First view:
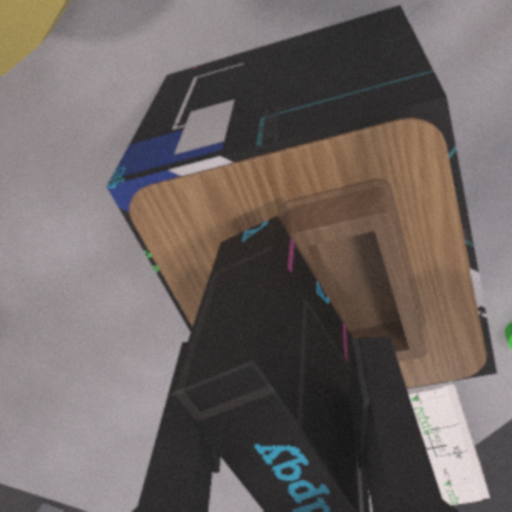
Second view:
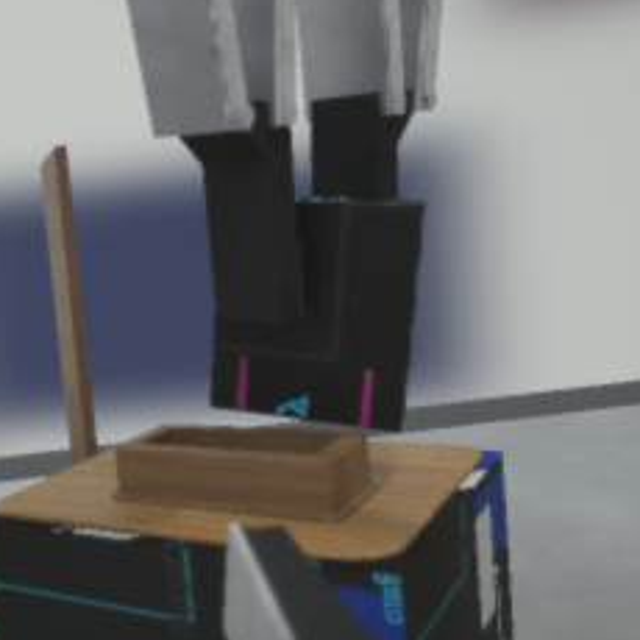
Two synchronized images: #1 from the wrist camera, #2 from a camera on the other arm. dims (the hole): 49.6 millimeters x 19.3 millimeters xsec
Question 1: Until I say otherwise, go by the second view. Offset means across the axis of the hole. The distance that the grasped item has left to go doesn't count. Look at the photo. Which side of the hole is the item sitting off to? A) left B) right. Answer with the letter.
B
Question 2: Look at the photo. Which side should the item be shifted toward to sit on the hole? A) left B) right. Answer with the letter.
A
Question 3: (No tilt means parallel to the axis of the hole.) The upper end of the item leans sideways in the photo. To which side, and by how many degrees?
Right, 8.0°
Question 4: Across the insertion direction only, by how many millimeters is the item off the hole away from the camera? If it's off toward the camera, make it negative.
+11.6 mm
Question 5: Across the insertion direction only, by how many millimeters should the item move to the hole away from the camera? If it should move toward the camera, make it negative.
-11.6 mm
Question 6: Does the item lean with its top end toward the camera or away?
toward
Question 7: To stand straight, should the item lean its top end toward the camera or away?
away
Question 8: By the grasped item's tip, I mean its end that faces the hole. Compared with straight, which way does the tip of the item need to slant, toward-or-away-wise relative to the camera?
Toward the camera
